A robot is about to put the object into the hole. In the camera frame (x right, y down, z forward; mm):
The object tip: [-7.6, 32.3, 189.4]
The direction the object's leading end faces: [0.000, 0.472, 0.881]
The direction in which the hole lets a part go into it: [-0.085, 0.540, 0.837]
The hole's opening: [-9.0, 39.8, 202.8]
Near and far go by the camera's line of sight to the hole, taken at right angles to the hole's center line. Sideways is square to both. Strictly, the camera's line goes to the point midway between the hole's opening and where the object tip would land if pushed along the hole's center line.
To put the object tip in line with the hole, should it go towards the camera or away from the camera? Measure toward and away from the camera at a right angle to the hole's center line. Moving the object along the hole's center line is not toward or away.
Away
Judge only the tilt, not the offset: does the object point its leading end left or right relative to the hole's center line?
Right
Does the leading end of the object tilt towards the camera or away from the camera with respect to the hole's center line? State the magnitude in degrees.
Away, 5°
